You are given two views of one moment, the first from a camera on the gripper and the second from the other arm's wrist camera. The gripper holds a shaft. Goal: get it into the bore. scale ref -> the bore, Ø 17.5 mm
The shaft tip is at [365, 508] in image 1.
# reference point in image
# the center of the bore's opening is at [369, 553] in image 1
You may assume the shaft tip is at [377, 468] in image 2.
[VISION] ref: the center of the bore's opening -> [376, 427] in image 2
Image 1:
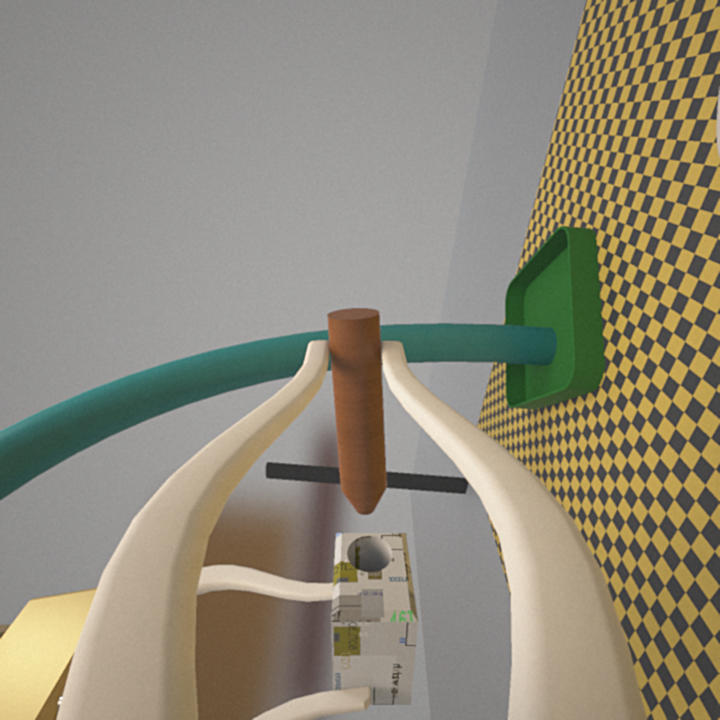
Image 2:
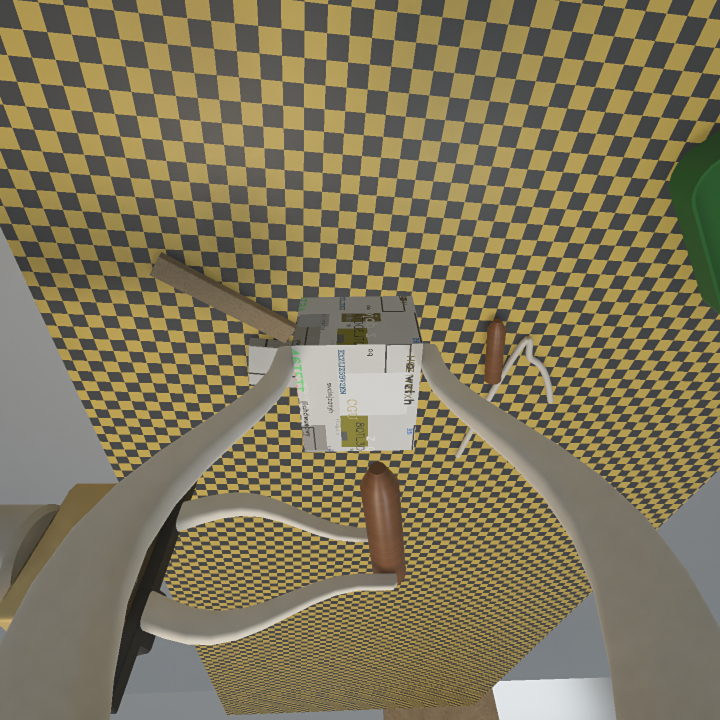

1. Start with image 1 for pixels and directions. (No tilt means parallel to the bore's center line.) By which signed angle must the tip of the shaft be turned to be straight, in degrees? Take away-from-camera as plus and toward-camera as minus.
+5°
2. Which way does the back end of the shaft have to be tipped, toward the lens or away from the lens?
Toward the lens
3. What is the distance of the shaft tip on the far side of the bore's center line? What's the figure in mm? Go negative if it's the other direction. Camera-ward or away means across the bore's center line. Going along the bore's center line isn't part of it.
0.6
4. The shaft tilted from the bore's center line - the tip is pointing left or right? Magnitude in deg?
4° right
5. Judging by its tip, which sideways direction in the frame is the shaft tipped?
Right
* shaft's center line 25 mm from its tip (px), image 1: [361, 449]
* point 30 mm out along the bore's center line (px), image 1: [370, 491]
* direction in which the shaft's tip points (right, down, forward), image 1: [0.05, 0.95, 0.31]
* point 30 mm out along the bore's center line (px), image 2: [375, 477]
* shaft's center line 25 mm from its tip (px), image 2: [382, 507]
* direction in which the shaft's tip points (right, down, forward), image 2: [-0.10, -0.84, -0.54]
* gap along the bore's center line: 21.4 mm
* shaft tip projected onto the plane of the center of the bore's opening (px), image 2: [378, 431]
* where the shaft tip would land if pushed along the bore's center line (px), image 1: [364, 551]
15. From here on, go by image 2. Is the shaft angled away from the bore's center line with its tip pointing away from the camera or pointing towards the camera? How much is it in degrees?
3° away
